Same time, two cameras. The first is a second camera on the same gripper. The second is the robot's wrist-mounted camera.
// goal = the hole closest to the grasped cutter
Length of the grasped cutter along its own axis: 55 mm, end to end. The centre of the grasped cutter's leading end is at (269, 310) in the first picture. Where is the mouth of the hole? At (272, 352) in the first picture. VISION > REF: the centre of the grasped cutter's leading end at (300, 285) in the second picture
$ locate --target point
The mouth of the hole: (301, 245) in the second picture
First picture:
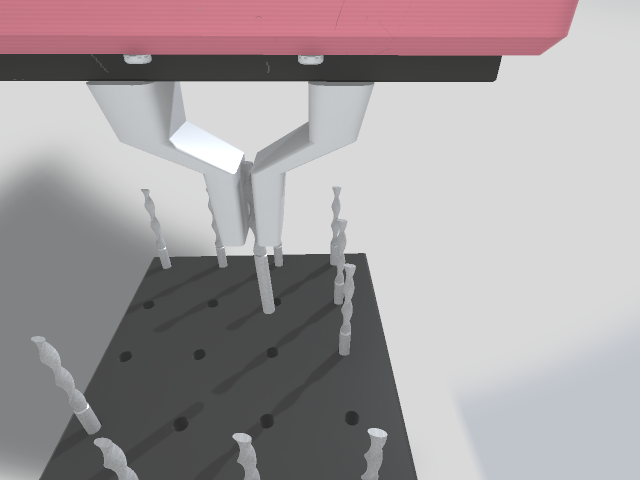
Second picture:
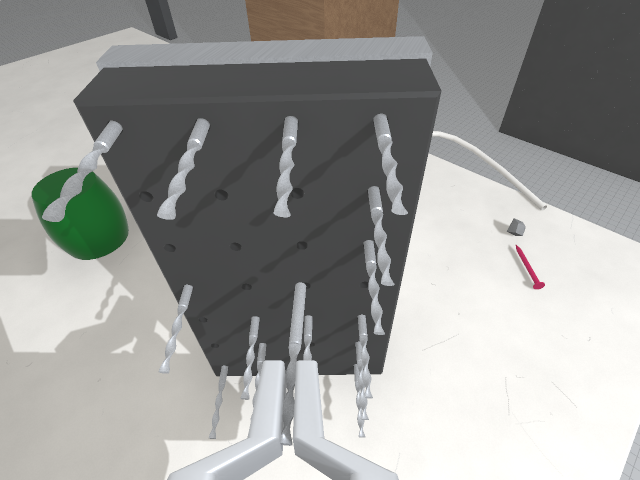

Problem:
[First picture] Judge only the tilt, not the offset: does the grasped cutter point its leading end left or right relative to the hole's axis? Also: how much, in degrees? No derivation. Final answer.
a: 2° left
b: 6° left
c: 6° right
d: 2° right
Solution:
d
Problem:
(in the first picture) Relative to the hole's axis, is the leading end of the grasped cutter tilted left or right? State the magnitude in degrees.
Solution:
Right, 2°
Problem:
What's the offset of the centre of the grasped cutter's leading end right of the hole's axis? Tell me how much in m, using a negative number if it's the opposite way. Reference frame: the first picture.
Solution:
0.0004
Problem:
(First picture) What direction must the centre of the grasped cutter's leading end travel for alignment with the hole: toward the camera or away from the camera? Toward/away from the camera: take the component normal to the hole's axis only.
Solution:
Toward
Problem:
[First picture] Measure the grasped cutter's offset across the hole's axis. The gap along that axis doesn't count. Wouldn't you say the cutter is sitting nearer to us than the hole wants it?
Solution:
No
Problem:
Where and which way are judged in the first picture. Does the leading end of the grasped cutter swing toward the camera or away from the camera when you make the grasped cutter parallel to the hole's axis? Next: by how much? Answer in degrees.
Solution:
Away, 1°
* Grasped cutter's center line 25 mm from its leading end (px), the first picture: (260, 252)
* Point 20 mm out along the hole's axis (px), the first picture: (268, 314)
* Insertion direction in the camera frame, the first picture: [-0.01, 0.81, 0.58]
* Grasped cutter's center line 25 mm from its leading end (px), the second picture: (294, 346)
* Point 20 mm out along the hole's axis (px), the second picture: (300, 284)
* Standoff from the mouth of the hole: 0.0209 m
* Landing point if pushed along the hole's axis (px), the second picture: (302, 243)
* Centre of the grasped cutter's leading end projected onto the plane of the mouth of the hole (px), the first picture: (273, 350)
